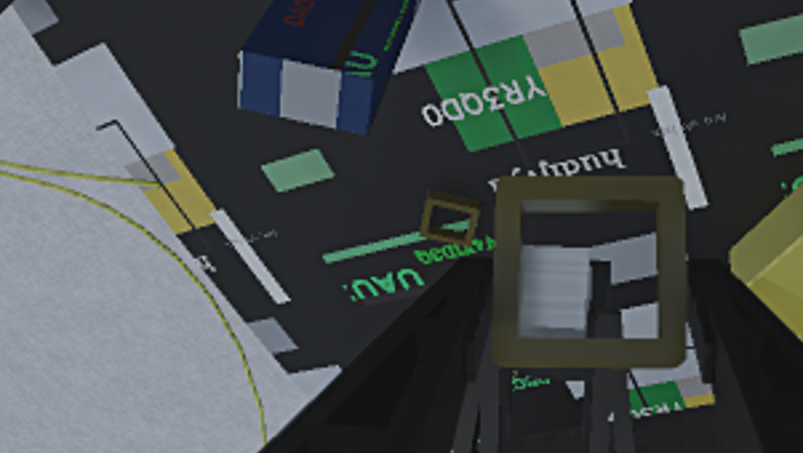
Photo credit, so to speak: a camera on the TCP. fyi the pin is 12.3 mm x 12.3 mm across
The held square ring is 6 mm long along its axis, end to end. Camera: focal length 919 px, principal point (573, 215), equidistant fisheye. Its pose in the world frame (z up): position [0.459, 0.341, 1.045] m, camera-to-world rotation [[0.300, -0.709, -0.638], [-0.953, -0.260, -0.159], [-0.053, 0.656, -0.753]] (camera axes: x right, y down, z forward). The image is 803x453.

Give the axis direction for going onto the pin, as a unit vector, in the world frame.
[-0.77, -0.24, -0.59]
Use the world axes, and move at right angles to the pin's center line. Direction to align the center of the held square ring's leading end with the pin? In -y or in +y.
+y
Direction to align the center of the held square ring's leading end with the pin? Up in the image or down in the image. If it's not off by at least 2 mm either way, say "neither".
neither
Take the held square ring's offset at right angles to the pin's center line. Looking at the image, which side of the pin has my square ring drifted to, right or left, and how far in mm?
Right, 7 mm
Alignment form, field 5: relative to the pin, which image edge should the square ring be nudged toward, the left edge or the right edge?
Left edge
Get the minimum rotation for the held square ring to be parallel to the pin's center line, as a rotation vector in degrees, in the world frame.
[0, -2, 1]
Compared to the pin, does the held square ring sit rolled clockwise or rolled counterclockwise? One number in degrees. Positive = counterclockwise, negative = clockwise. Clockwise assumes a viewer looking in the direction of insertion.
2
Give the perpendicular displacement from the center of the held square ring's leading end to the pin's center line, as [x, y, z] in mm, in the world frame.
[-2.5, 6.2, 0.7]
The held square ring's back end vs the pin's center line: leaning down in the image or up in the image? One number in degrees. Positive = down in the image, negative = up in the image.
-2
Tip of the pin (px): (546, 286)
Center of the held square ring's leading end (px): (589, 276)
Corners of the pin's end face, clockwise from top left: (508, 244), (588, 248), (584, 328), (503, 324)
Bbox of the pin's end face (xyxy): [503, 244, 588, 328]
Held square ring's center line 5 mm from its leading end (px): (590, 270)
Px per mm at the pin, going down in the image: 6.6
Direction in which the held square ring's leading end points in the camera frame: [0.01, 0.25, 0.97]
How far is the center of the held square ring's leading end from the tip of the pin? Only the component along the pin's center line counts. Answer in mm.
Can't tell exactly when looking along the axis: probably 3 to 17 mm. A look from the side would settle it.
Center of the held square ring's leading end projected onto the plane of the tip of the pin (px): (590, 282)
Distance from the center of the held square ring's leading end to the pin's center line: 7 mm
